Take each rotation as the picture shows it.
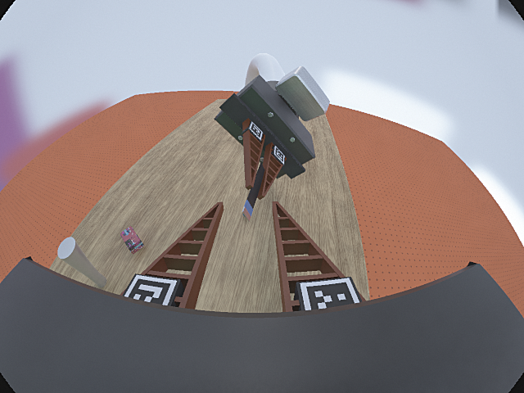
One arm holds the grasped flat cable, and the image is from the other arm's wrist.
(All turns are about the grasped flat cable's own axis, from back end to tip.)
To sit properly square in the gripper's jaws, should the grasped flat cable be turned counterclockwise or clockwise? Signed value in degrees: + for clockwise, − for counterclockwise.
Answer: -20
